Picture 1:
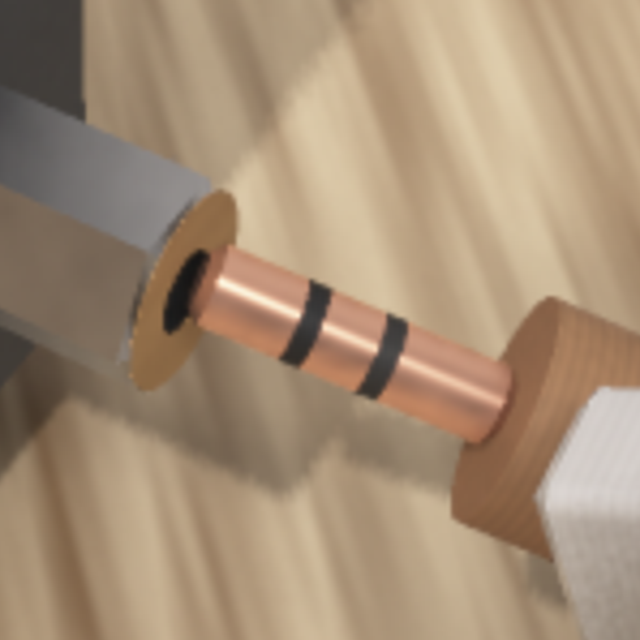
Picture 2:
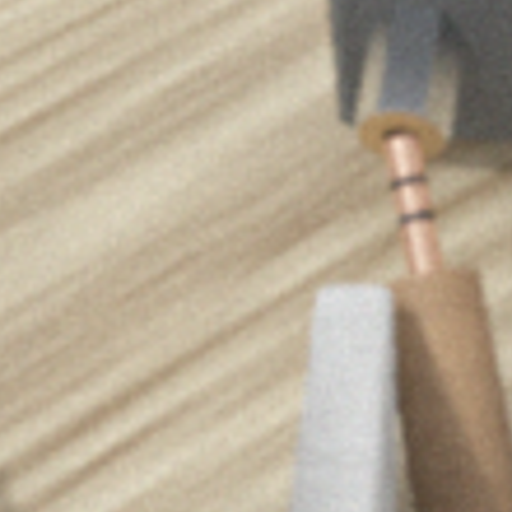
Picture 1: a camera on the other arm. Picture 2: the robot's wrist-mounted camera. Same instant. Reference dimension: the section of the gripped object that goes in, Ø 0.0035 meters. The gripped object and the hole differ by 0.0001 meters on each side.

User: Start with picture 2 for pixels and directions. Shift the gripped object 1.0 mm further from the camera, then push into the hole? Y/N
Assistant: No. Swing the gripped object's tail end 20° to the left and 18° nearer to the camera, pivoting on its tip. Then make that move, and slide it straight in.
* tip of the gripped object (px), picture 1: (199, 279)
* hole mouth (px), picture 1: (184, 291)
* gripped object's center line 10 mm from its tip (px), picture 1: (418, 373)
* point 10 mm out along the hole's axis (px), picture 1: (396, 387)
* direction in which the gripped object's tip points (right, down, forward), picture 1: [-0.92, -0.34, -0.20]
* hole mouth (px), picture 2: (401, 137)
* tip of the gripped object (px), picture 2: (400, 137)
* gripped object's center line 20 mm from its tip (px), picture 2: (440, 345)
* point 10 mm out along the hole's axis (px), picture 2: (386, 226)
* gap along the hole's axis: 0.6 mm
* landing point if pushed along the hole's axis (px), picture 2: (401, 131)
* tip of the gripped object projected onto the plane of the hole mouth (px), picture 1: (185, 272)

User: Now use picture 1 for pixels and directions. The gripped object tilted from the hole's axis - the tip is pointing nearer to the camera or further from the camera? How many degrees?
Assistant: 27° nearer

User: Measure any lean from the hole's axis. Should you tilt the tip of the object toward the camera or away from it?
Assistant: away

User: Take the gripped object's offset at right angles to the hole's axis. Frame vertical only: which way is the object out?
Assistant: Toward the top
